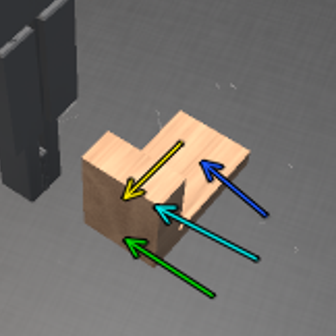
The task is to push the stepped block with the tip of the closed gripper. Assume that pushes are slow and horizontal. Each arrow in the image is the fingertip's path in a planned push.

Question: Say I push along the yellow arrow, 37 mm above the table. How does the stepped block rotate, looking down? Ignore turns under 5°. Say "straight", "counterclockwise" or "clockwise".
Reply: straight
